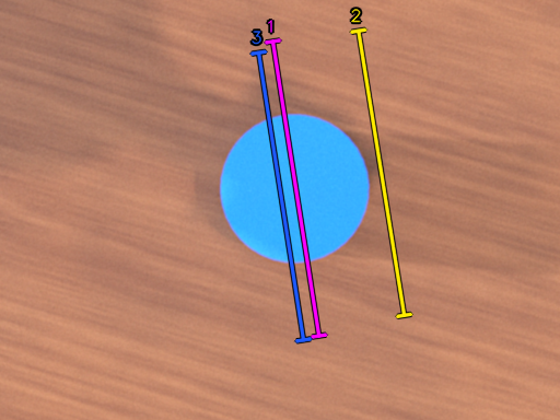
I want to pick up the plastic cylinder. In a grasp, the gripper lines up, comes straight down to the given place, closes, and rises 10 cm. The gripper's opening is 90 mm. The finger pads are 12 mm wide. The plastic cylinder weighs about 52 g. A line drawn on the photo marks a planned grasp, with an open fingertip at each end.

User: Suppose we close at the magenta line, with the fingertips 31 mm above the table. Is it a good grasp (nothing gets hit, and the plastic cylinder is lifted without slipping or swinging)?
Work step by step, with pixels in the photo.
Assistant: Open fingertips: (272, 41) and (319, 335)
Way in: clear.
The fingers overlap it by 9 mm from their tips.
Width at the pads: 42 mm
Once gripped, the pads press on it head-on.
Weight: about 52 g
Center of mass: (297, 188), 0 mm horizontally from the middle of where it's gripped
The pads can hold that.
Answer: Yes.
